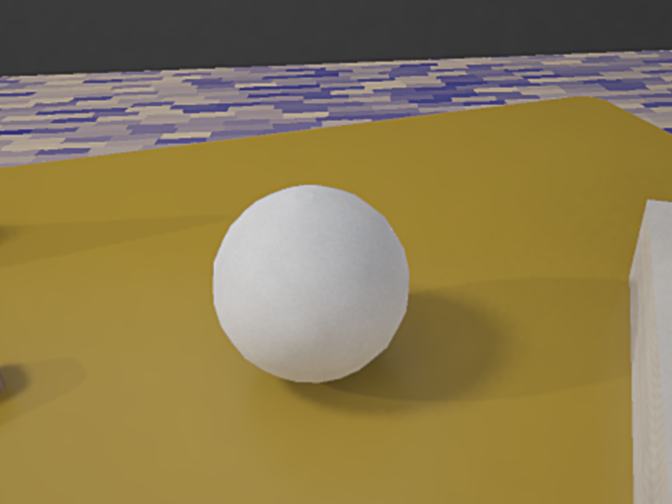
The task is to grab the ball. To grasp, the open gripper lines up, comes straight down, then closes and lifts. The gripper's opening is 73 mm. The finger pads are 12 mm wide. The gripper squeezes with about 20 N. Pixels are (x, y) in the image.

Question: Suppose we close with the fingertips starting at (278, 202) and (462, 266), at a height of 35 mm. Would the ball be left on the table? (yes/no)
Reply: yes
